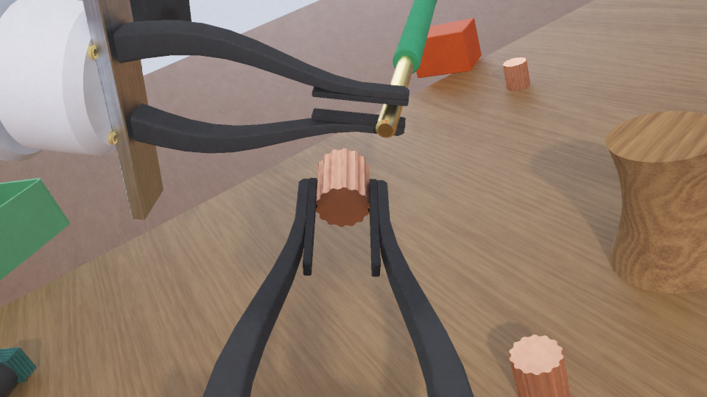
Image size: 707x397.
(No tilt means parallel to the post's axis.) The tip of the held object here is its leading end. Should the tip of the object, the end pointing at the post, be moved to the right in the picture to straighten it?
Yes
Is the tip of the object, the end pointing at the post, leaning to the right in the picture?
No
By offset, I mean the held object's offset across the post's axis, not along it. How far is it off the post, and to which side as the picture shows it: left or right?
9.1 mm to the left
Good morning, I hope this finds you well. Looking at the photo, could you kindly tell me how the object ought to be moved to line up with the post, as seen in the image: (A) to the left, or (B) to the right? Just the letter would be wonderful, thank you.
B
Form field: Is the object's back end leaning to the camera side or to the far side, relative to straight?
The back end leans 3° to the far side.
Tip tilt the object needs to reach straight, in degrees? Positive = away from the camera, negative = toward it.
+3°
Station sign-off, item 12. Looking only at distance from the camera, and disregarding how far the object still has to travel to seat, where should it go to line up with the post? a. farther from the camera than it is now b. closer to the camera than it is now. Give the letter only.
b
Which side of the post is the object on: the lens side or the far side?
the far side
